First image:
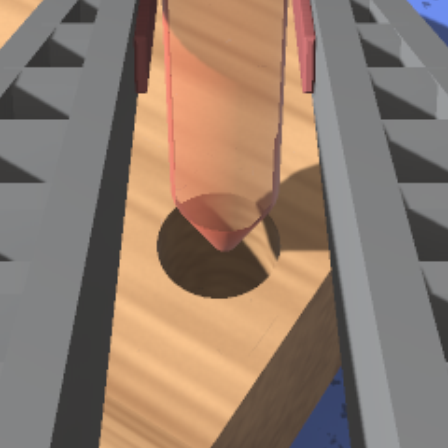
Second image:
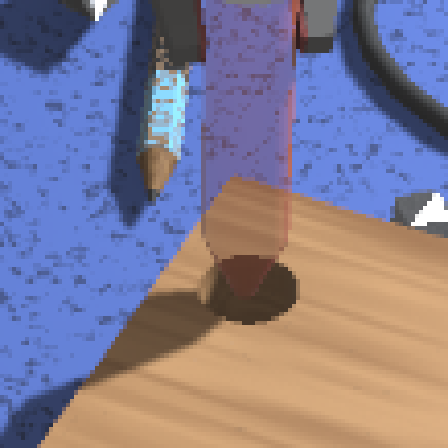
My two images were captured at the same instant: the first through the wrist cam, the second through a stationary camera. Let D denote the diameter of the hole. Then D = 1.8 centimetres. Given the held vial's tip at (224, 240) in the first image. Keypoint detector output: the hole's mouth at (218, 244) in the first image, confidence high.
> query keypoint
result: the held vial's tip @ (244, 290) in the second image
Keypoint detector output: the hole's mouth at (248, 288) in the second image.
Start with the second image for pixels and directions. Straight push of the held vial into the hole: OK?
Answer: Yes. It's lined up and straight, so push it straight in.
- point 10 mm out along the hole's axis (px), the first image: (218, 204)
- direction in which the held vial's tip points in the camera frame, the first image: [0.00, 0.71, 0.71]
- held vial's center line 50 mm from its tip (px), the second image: (248, 67)
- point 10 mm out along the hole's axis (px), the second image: (249, 247)
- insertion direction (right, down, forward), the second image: [-0.02, 0.76, 0.65]
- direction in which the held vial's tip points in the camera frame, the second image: [-0.02, 0.76, 0.65]
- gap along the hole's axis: 0.2 mm
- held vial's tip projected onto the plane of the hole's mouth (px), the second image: (244, 291)
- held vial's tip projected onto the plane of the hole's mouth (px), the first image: (224, 240)
